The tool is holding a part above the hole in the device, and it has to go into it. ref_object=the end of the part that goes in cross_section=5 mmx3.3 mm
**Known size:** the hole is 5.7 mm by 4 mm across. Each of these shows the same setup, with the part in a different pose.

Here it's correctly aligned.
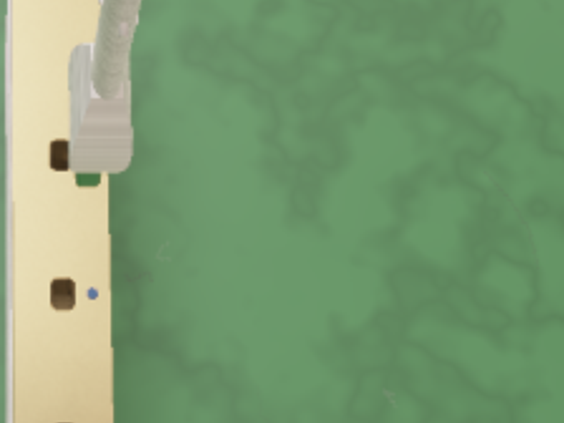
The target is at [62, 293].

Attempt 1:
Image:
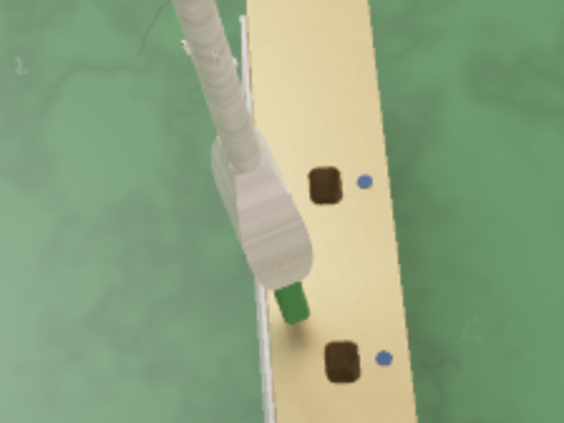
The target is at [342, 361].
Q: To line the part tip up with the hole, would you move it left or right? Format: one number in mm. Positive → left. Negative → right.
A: -6
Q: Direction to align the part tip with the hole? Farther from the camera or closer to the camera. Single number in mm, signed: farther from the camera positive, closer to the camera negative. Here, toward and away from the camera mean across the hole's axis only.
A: -5
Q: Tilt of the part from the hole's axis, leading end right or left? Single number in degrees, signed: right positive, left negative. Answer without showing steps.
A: 13
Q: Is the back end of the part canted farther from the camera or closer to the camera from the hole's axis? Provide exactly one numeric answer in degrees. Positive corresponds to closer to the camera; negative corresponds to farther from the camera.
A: -9
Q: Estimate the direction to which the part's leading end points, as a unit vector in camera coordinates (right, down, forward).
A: [0.37, 0.55, 0.75]

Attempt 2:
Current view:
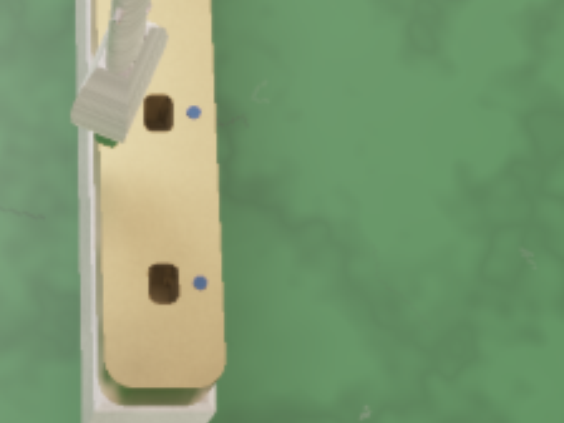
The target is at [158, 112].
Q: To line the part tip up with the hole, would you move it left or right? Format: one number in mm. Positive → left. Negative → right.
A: -6
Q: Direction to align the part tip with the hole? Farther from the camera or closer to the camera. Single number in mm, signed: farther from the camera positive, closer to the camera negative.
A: 9
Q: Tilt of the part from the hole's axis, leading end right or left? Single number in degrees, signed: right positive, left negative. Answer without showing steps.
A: 1
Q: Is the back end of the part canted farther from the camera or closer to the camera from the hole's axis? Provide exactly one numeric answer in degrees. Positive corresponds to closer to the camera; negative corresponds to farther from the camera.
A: 6
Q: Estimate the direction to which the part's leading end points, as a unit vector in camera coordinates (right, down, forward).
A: [0.06, 0.16, 0.99]

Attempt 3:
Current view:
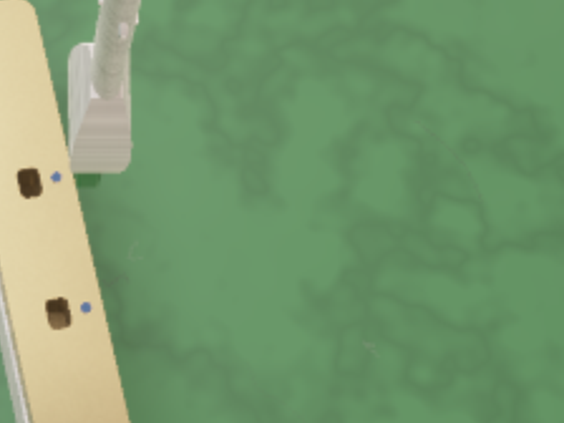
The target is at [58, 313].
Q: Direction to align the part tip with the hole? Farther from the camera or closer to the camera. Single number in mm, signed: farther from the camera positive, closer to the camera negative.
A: 0
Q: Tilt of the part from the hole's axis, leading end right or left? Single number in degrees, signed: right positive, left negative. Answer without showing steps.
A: 0
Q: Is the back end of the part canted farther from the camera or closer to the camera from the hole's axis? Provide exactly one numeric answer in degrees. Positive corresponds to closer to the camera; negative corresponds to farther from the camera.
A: 0
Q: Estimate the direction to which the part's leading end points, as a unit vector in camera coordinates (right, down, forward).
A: [0.01, 0.25, 0.97]

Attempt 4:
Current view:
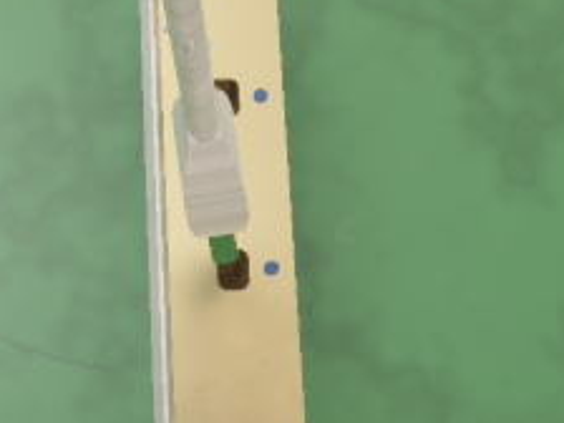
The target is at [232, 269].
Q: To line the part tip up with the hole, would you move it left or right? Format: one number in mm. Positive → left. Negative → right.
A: -2
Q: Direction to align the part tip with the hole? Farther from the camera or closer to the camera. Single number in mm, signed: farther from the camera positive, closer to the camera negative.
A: -1
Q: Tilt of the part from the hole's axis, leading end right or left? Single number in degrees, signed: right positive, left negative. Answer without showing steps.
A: 12
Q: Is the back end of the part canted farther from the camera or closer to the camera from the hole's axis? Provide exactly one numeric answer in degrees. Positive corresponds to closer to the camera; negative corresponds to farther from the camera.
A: -5
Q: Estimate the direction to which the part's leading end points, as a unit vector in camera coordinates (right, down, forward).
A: [0.25, 0.42, 0.87]

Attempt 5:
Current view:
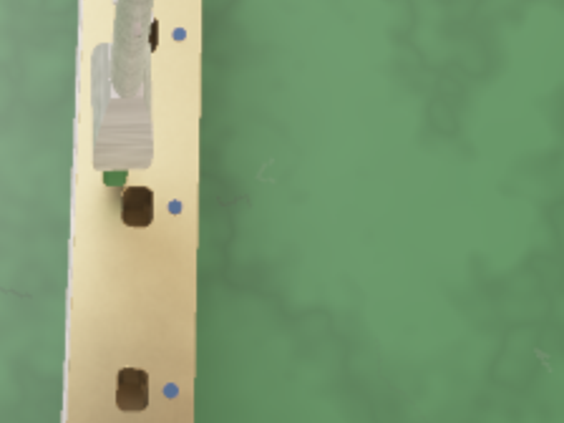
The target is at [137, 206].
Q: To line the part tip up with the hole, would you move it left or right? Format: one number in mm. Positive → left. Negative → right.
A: -4
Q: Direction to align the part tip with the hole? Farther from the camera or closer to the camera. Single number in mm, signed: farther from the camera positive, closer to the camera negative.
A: -3
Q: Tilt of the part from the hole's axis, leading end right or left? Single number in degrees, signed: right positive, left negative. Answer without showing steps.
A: 0
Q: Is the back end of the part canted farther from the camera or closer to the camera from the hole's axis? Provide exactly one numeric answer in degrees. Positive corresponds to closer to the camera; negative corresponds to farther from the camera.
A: 0
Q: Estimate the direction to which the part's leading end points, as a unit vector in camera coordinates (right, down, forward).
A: [0.06, 0.25, 0.97]

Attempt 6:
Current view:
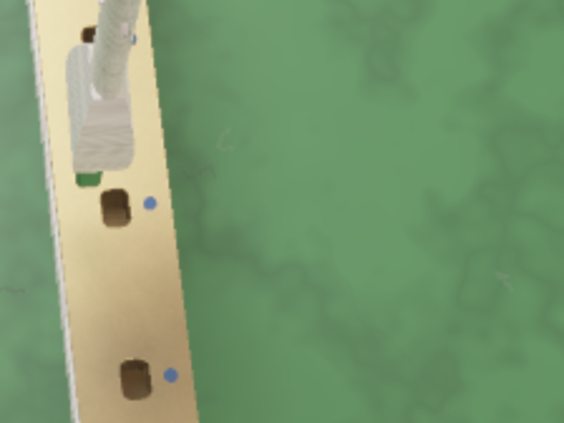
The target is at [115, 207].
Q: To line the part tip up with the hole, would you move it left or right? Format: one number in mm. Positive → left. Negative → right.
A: -4
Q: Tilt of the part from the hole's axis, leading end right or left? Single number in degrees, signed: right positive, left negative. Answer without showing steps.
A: -3
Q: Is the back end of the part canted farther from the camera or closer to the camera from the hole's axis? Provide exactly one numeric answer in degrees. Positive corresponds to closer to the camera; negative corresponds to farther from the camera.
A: -5
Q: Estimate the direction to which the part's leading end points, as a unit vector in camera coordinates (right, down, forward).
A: [0.02, 0.25, 0.97]

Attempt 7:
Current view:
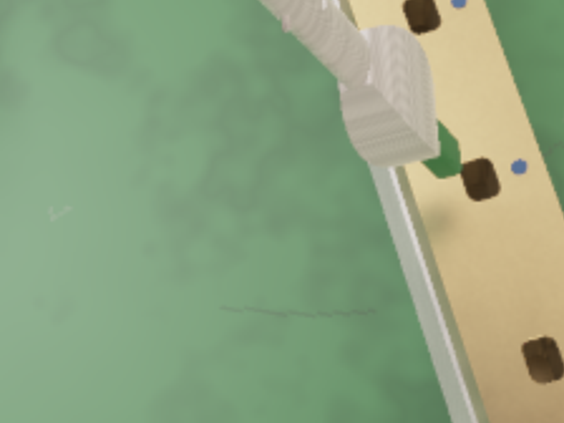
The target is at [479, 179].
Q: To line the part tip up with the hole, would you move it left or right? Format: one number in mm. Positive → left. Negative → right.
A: -4
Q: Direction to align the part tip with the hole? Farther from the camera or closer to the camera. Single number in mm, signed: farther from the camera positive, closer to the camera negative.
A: 2
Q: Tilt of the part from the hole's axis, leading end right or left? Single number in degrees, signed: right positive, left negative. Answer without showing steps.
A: 21
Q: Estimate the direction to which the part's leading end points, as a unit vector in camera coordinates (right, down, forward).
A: [0.60, 0.26, 0.76]
